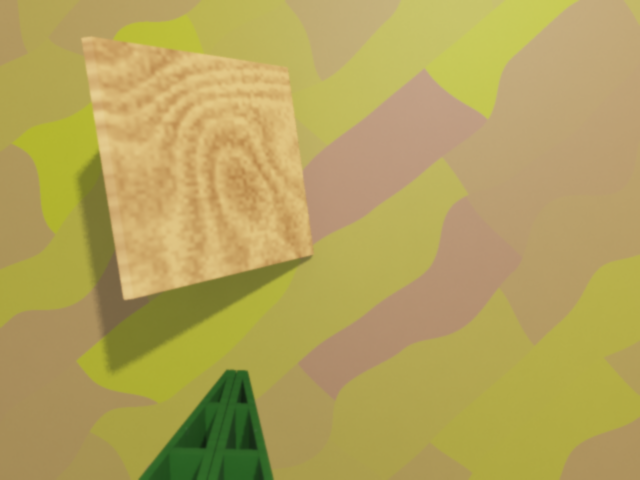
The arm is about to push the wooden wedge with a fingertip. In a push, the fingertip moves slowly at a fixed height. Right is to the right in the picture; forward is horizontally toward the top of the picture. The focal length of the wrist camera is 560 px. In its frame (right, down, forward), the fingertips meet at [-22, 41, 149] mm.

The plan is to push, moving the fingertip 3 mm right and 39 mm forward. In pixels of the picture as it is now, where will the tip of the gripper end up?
[249, 250]

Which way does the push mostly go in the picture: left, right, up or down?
up

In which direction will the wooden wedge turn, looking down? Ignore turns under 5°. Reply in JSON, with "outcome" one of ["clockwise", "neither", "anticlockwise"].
{"outcome": "anticlockwise"}
